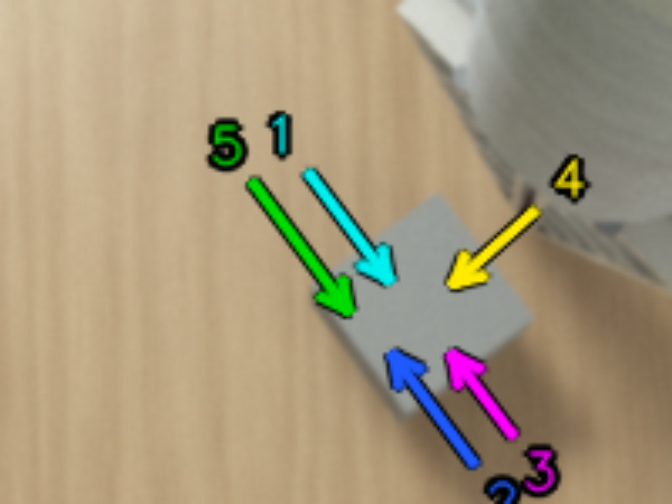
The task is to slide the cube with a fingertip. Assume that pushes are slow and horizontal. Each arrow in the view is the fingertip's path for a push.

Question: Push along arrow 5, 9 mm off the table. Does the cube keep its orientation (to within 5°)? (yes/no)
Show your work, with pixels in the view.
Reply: The push goes from (253, 183) to (348, 310).
In the view, it goes mostly down.
The center of mass is at (418, 311). Projected to the push's height, it's at (416, 316).
The push's line passes left of the center of mass.
Pushing down, left of the center of mass, turns it counterclockwise.
Answer: no
